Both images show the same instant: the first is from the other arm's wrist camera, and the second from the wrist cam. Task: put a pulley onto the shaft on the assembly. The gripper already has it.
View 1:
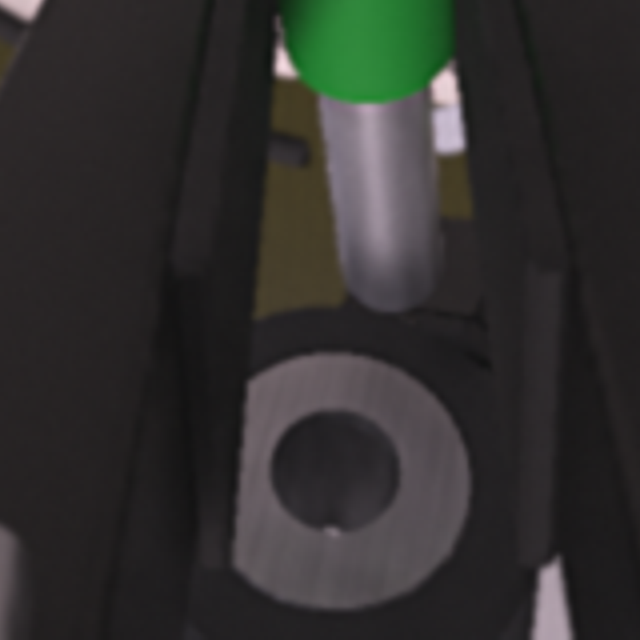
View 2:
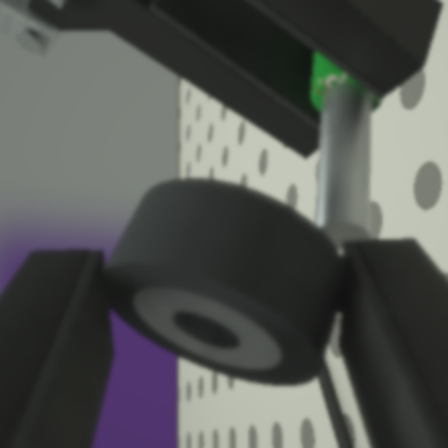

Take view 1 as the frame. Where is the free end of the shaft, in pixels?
(392, 263)
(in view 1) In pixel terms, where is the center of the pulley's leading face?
(335, 468)
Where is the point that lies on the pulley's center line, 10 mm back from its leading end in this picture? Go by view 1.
(333, 566)
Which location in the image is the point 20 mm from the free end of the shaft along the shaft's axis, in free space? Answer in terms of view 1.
(404, 402)
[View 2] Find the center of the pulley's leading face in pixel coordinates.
(242, 244)
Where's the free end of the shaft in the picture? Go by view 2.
(341, 236)
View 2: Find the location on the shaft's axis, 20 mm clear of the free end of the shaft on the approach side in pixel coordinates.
(335, 382)
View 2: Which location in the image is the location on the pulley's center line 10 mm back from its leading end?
(214, 310)
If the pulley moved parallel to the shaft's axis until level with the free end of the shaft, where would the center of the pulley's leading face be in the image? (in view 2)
(245, 218)
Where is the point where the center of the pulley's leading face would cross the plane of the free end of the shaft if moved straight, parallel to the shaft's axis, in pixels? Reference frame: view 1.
(330, 438)
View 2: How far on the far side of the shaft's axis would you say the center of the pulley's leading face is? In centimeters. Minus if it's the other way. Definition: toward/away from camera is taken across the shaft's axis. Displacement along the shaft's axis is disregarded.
-0.23
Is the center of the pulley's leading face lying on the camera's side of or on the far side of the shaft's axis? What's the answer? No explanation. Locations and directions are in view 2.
camera's side
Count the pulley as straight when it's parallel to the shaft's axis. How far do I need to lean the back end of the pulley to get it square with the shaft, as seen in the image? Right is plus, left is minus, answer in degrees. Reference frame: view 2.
13°
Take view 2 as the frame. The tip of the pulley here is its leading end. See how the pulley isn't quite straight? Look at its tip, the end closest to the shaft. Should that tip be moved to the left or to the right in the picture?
Left
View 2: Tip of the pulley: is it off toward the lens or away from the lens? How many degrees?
Away from the lens, 2°
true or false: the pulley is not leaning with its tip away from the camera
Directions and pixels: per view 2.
false
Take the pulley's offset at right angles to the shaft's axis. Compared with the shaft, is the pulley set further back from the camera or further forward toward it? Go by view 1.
Further forward
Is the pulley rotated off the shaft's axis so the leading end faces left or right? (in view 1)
right
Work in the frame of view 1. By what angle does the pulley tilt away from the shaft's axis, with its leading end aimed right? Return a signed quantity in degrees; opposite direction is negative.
6
